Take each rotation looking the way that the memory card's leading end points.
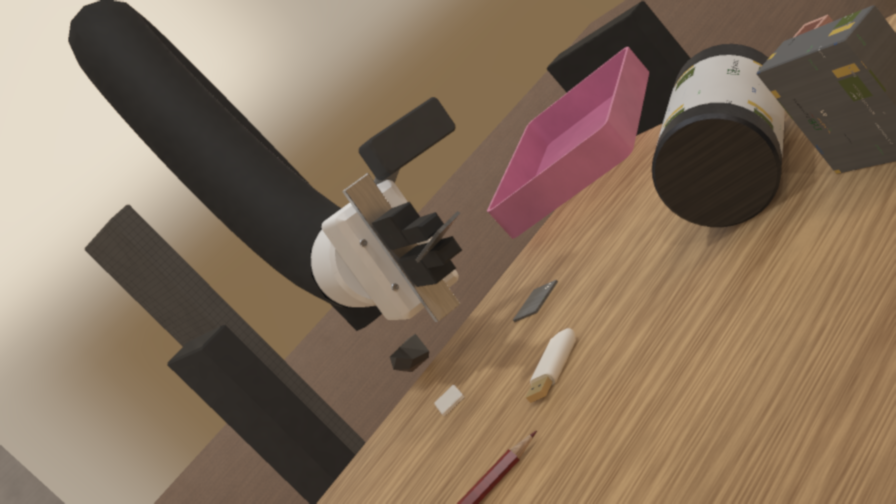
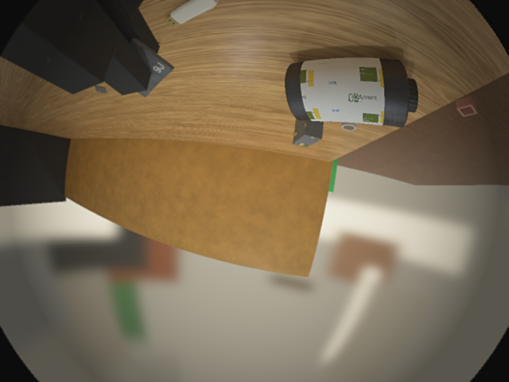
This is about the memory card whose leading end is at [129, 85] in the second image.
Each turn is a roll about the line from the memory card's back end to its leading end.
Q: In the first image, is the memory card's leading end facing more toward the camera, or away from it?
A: Toward
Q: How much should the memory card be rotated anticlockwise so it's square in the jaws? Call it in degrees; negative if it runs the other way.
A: 19
